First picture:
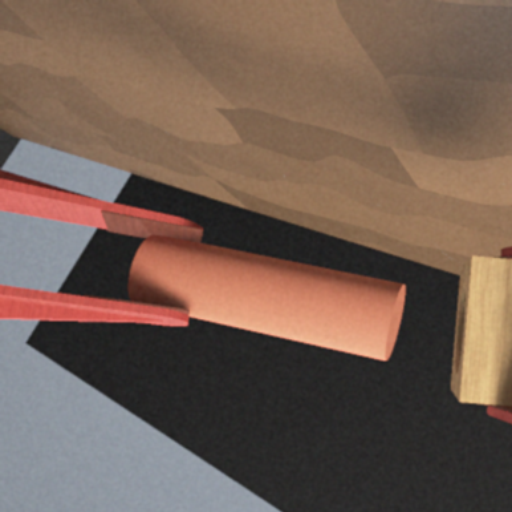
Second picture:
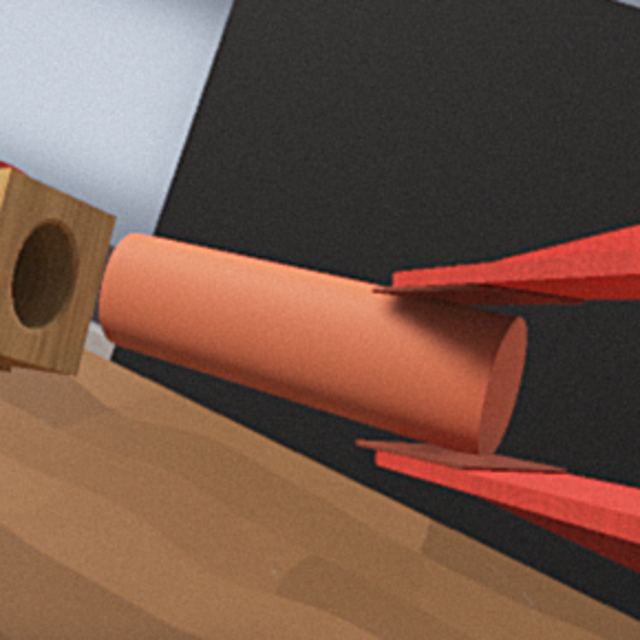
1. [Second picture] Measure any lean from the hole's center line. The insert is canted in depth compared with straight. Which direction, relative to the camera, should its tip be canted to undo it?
Away from the camera

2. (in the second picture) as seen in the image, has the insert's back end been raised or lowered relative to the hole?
it's been lowered.

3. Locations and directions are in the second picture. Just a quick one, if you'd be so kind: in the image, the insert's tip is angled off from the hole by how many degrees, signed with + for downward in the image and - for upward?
-10°

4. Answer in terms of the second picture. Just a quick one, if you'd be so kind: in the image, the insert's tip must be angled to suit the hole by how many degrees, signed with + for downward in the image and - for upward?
+10°

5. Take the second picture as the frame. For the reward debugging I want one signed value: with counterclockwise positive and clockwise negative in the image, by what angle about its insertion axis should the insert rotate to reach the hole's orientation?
-10°

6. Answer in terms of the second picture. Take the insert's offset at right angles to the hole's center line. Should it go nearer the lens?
Yes

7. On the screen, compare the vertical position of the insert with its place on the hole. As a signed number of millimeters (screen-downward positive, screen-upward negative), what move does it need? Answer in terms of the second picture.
-2.5 mm
